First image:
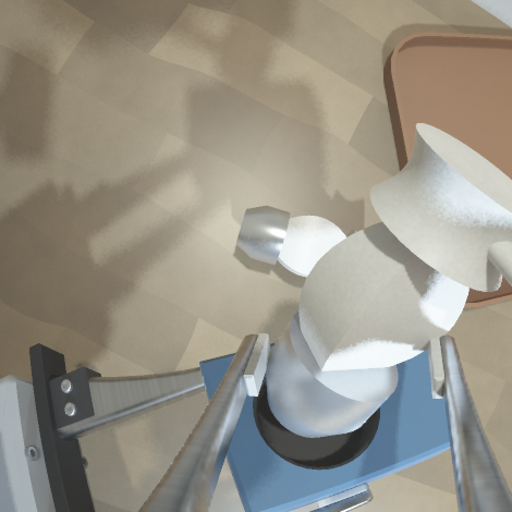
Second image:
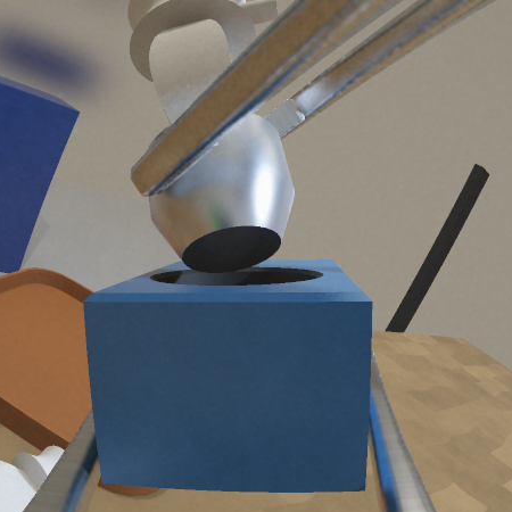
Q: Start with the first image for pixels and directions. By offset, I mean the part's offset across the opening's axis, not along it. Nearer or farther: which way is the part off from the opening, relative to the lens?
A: Nearer
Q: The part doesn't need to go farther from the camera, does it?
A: Yes, it does.
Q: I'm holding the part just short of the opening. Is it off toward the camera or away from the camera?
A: It's off toward the camera.
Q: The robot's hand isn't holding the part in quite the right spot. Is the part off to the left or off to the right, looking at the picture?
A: It's off to the left.
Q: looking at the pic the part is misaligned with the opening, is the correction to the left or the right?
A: to the right
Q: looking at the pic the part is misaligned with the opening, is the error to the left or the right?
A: to the left
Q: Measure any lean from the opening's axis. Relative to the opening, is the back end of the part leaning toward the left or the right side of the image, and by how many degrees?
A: Toward the right side, 11 degrees
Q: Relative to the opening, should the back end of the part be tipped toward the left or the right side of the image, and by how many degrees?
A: Toward the left side, 11 degrees
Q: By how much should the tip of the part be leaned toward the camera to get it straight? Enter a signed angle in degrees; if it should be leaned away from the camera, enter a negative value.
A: -29°
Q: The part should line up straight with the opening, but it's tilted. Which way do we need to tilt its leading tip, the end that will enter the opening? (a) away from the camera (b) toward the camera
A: a
